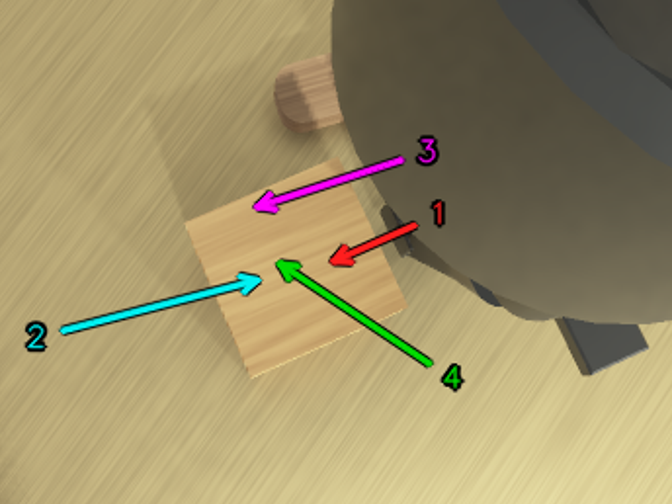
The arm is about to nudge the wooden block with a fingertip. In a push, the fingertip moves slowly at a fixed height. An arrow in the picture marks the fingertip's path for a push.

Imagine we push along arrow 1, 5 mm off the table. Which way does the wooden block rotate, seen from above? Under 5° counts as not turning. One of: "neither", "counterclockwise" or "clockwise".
neither
